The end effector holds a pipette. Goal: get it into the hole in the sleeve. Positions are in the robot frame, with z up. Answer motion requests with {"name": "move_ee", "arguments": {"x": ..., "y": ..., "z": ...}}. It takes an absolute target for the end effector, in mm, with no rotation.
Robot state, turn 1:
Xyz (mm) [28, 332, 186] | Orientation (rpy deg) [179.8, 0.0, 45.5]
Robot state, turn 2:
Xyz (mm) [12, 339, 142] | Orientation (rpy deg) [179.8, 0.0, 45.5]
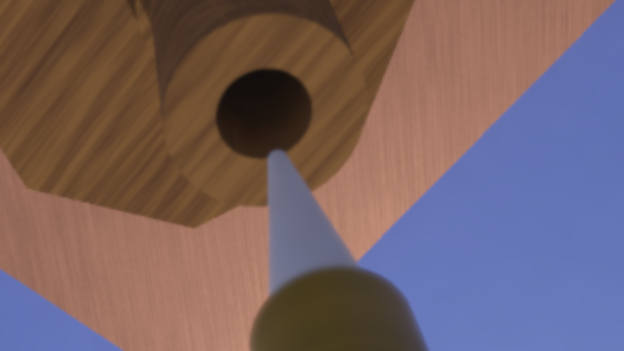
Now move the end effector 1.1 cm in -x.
{"name": "move_ee", "arguments": {"x": 1, "y": 339, "z": 142}}
